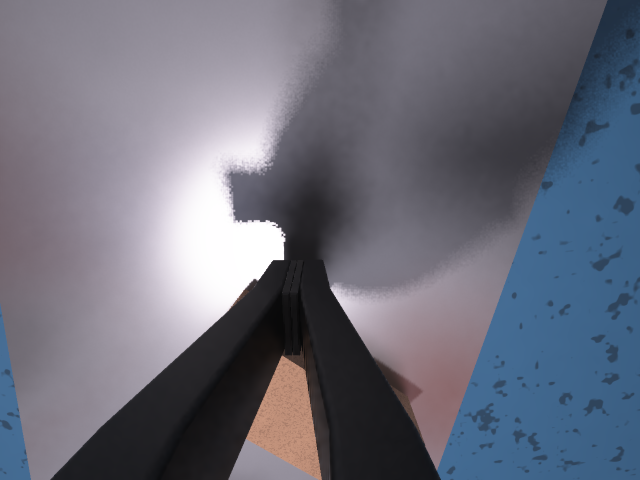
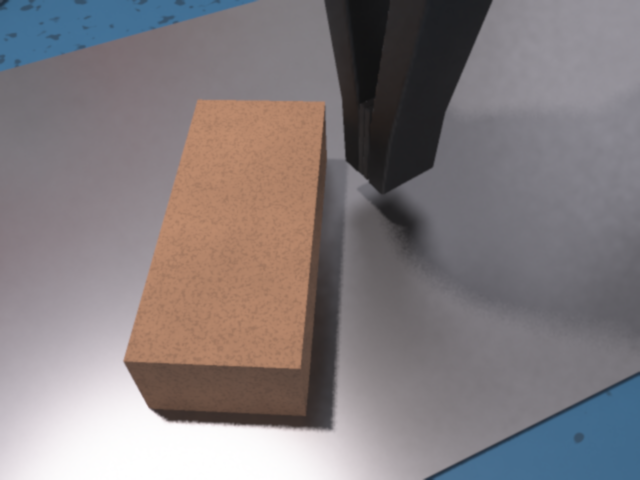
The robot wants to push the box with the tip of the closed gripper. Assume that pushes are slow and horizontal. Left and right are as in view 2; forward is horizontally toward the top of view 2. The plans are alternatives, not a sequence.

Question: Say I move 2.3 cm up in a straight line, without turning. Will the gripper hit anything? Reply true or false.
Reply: false

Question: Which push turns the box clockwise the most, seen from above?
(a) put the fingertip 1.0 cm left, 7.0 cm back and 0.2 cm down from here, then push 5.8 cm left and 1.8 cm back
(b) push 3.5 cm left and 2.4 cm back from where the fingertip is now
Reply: (a)

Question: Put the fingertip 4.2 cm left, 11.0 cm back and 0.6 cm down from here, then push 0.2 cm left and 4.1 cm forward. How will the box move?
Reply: It slides along with almost no turn.

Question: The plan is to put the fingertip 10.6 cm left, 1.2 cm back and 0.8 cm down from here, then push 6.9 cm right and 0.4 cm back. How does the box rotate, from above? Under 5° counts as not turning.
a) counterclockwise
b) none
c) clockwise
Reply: c

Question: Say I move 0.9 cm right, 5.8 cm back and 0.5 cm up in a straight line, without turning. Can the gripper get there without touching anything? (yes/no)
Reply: yes

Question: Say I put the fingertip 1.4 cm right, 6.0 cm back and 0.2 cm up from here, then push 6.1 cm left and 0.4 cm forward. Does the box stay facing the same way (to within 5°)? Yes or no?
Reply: No
